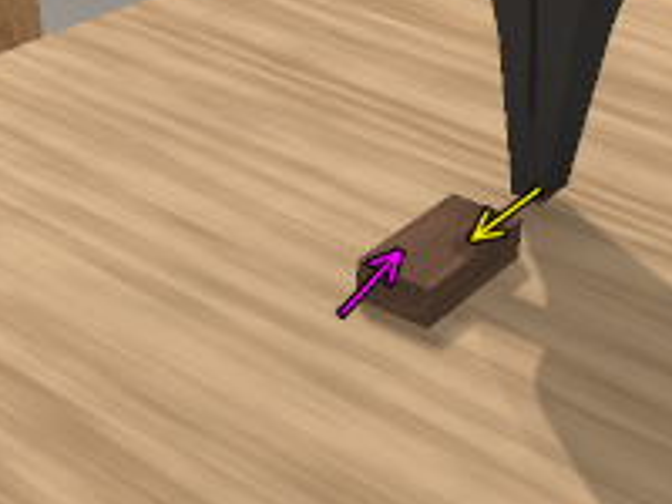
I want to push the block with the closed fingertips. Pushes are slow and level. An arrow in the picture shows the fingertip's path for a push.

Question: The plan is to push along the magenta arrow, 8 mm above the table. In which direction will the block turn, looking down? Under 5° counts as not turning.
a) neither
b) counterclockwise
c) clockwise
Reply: c
